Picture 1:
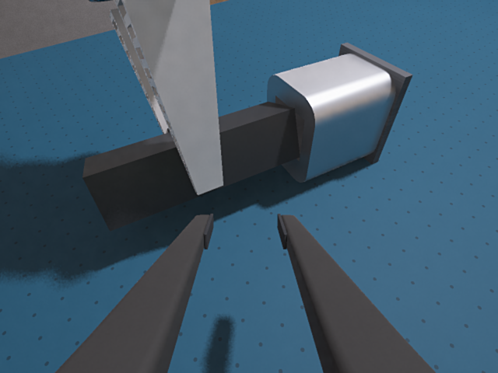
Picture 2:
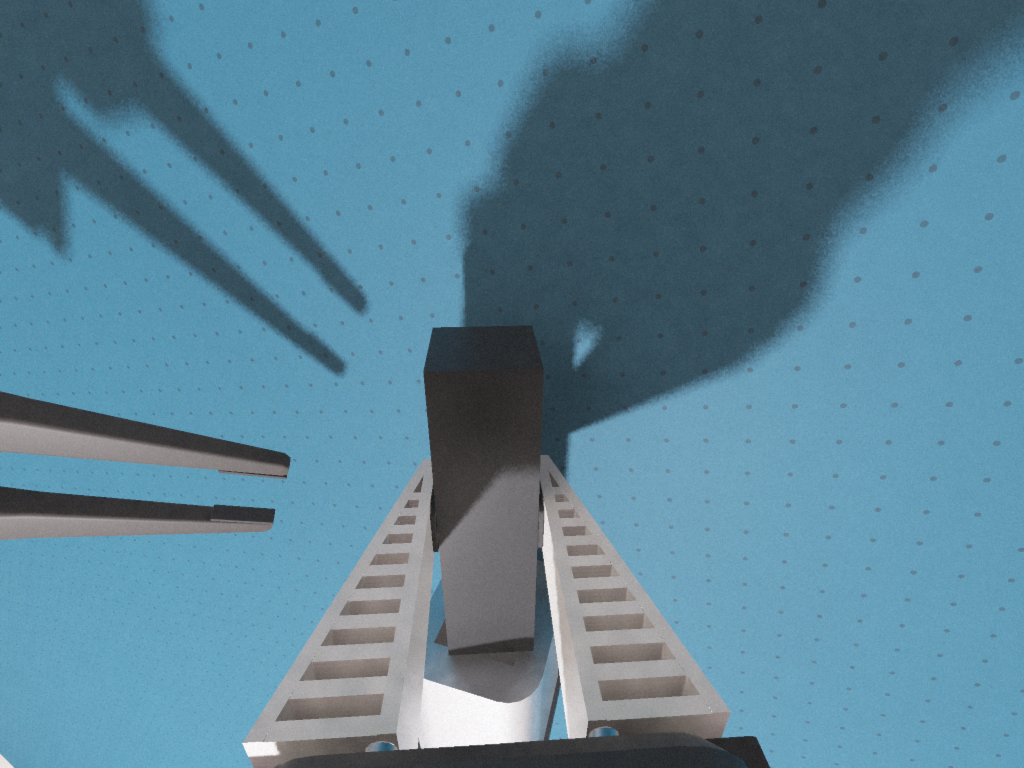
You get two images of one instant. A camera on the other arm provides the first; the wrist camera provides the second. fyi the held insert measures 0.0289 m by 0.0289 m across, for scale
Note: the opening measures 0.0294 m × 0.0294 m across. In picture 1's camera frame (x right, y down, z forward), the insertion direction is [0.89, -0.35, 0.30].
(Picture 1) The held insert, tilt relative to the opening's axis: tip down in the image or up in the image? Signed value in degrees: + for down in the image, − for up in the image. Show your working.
Tip at (283, 128)
50 mm back along its center line: (206, 155)
If it were straight, that would be at (206, 155)
The difference has a component of 0.0 px up in the image
At about 1.84 px/mm, that's 0.0 / 1.84 = 0.0 mm
Its back end leans asin(0.0 / 50) = 0° that way
So: 0

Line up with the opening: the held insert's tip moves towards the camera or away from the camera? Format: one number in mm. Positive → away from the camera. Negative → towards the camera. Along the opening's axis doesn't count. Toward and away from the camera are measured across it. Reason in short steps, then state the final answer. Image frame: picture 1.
Picture 1: tip at (283, 128), opening at (287, 128)
Picture 2: tip at (490, 615), opening at (487, 618)
Let g be the gap along the axis, d the offset away from picture 1's camera, and s the offset downward in picture 1
s ≈ -0.9 mm
In picture 1 it looks 2.0 mm out along the axis: 0.88 g + 0.47 d = 2.0
In picture 2 it looks 1.2 mm across the axis (right is positive): 0.93 d - 0.35 s = 1.2
Solving: g = 1.8 mm, d = 1.0 mm
So: -1.0

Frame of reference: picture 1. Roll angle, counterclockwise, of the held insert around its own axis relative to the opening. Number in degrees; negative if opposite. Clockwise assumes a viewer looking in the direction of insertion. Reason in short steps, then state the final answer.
Across its tip, its midline runs from (280, 104) to (286, 150)
Matched to the opening, that would run from (285, 107) to (282, 147)
So it's rolled about 20° counterclockwise
So: 20

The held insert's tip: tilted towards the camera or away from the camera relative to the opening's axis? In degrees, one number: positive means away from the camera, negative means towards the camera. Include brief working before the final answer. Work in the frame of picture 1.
If it were straight, the held insert would be seen about 62° from end-on
It's seen about 62° from end-on
Its back end leans 62 - 62 = 0°
So: 0
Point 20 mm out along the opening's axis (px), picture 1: (258, 139)
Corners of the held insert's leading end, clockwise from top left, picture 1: (268, 101), (294, 108), (300, 157), (275, 144)
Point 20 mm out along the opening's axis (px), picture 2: (486, 579)
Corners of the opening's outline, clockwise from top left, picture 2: (464, 577), (535, 595), (514, 666), (433, 642)
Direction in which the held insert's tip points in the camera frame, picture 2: [0.00, 0.88, 0.47]
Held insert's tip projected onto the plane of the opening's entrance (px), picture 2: (490, 619)
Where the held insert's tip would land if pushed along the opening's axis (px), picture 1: (286, 127)
